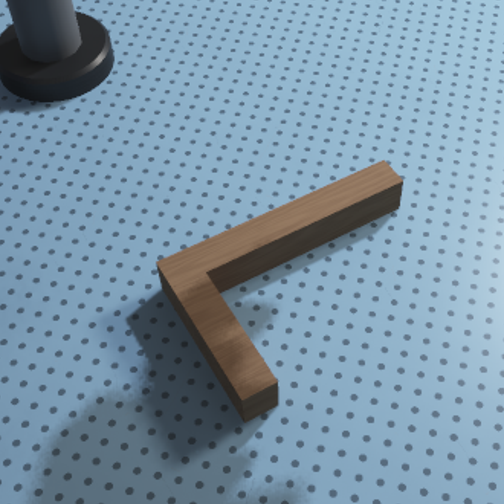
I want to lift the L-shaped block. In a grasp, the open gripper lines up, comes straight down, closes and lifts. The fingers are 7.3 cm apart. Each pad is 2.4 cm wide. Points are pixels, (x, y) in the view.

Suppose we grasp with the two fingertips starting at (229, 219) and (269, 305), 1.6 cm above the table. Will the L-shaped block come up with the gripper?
Yes.
